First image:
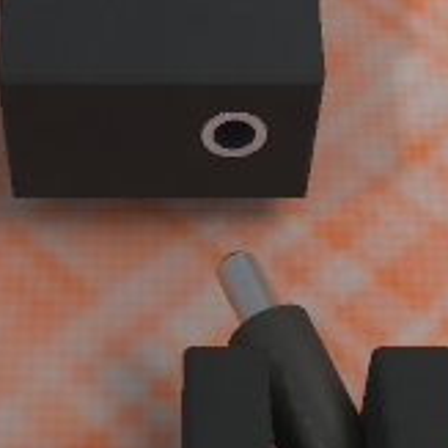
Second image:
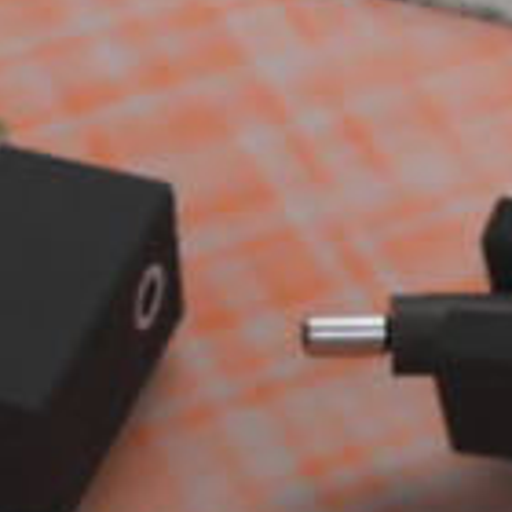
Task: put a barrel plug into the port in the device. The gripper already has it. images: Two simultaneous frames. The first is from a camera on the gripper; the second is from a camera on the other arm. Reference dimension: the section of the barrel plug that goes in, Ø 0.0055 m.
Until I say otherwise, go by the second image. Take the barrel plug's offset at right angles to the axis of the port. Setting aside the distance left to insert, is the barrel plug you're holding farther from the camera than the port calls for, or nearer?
Nearer
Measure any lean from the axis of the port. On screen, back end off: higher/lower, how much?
Higher, 14.5°
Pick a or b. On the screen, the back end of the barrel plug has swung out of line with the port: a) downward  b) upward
b
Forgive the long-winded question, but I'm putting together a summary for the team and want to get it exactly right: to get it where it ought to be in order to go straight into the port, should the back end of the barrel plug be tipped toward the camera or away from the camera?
Toward
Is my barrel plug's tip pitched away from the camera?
No.
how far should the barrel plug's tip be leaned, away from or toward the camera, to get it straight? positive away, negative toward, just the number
+13.9°
